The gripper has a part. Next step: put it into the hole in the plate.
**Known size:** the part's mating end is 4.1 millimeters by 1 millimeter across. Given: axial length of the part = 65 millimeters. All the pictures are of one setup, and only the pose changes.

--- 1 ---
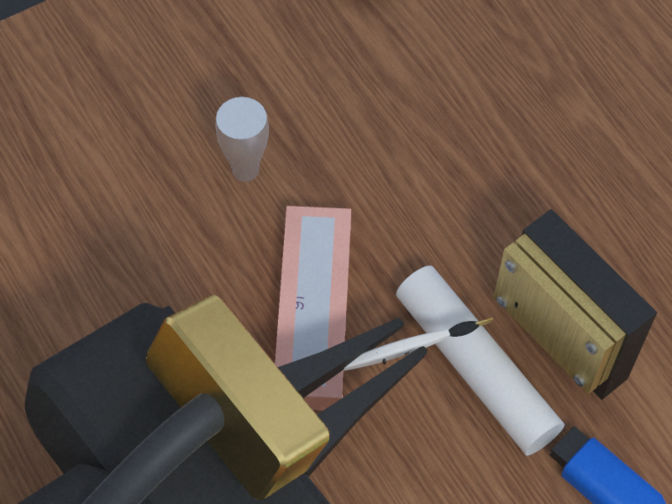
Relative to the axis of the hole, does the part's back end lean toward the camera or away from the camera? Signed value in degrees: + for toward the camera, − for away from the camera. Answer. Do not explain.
-3
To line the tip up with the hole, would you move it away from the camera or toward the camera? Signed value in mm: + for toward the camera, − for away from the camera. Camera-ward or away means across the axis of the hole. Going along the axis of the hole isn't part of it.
-3.2

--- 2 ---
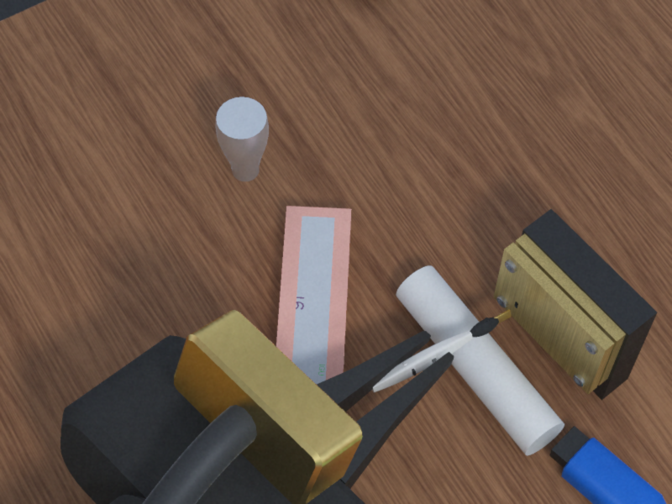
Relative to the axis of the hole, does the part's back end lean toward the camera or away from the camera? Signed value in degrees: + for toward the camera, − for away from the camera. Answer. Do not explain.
-2
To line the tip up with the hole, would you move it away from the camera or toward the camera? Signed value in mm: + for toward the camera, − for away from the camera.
-3.0

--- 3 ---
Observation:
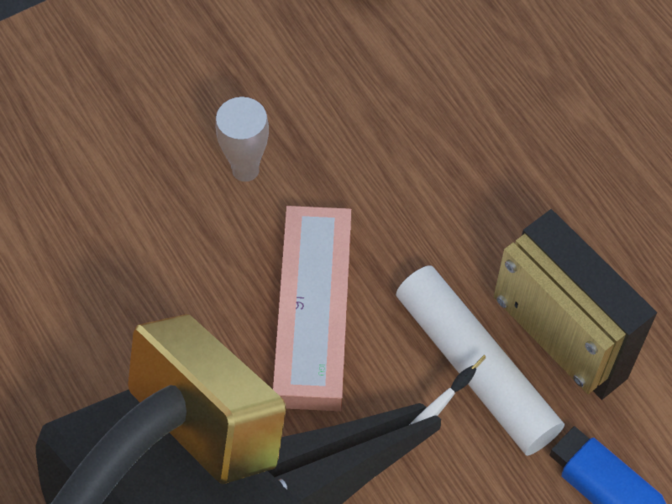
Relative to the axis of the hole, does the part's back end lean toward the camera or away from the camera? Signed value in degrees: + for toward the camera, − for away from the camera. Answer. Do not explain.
-10
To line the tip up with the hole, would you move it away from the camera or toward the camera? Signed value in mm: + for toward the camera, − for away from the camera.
-3.5

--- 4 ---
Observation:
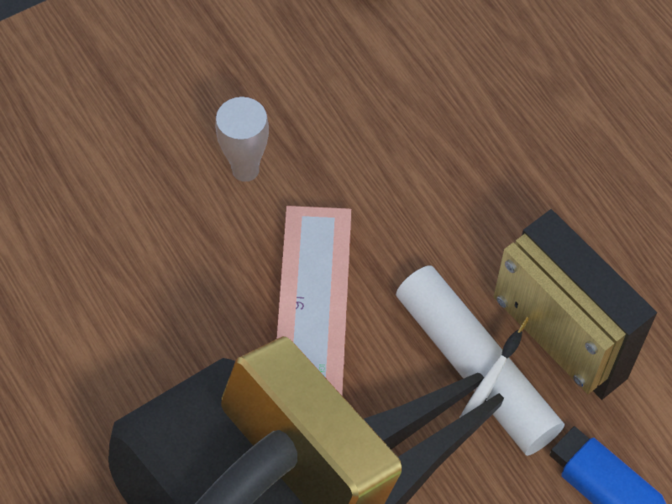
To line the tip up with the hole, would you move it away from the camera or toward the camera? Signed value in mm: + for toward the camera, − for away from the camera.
-1.6

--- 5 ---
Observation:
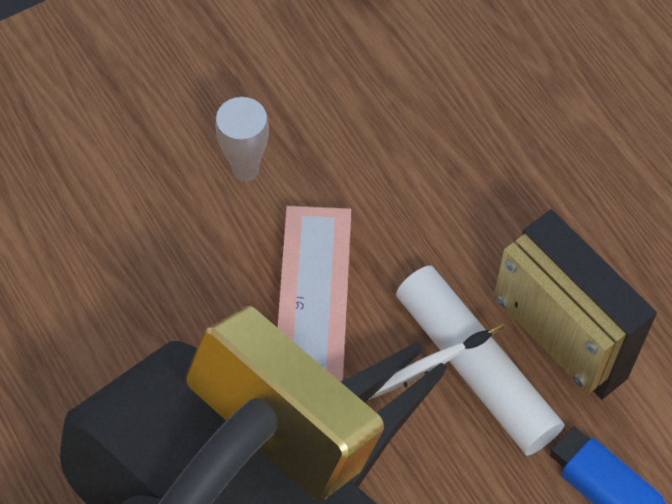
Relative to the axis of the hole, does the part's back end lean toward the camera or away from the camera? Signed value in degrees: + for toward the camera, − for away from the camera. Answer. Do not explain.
-3
